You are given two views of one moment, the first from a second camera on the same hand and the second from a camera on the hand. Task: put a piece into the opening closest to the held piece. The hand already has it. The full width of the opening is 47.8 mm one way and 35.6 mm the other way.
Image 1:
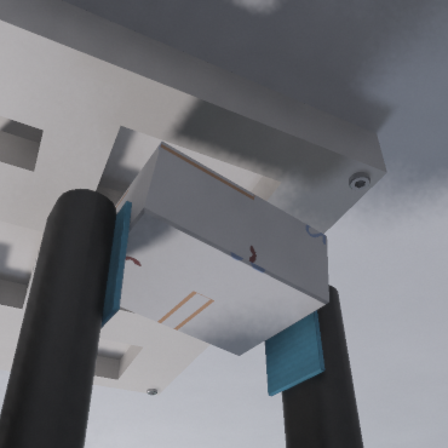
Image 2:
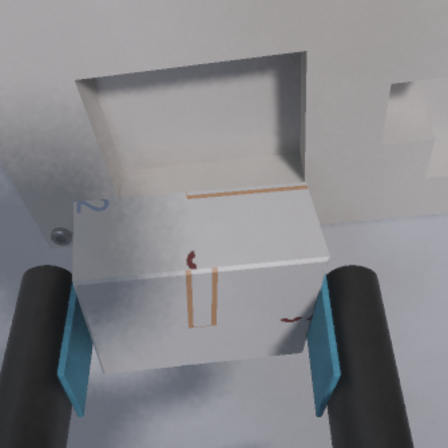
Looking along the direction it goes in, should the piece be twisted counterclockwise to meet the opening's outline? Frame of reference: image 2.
Yes.
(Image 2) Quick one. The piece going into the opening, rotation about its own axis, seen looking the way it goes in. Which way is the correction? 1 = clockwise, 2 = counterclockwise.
2
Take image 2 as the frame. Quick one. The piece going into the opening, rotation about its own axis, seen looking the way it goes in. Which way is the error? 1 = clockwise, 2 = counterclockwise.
1
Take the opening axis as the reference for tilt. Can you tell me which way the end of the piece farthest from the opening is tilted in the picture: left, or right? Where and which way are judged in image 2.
Right
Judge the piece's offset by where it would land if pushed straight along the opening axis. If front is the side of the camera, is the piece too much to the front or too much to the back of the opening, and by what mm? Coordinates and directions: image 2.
Too much to the back, 14 mm.
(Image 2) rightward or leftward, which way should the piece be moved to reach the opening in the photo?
rightward
